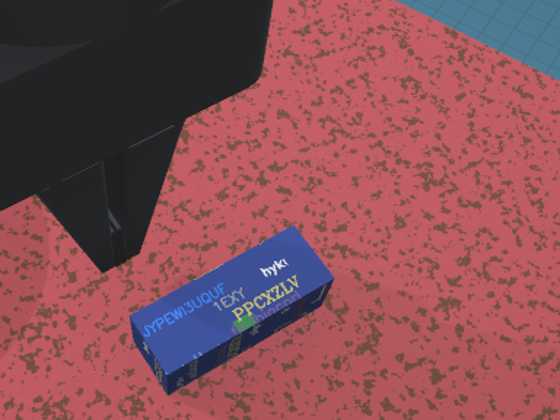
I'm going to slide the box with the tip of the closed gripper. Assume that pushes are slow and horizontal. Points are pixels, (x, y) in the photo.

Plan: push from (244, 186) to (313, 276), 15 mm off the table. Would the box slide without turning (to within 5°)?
No
